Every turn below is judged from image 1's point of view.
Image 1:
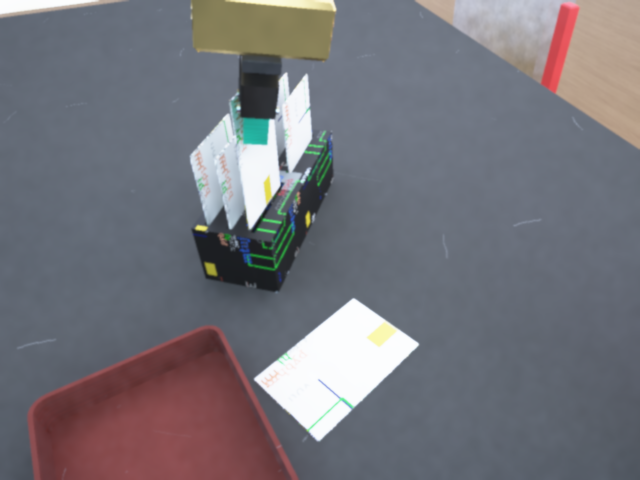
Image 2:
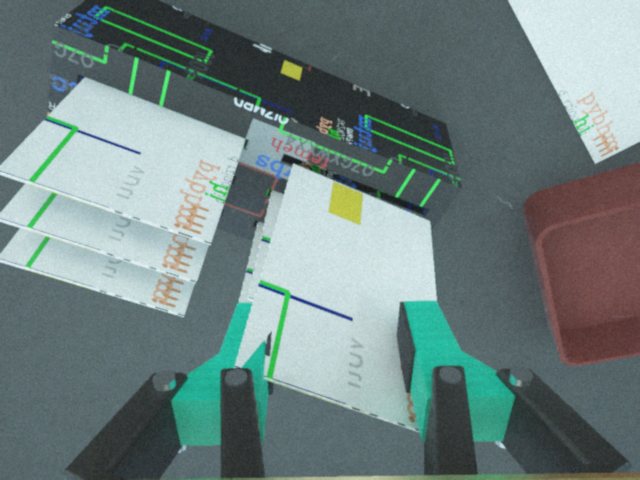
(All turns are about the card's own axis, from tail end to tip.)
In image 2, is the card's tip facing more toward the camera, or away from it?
away
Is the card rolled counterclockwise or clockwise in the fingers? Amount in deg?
23 deg clockwise
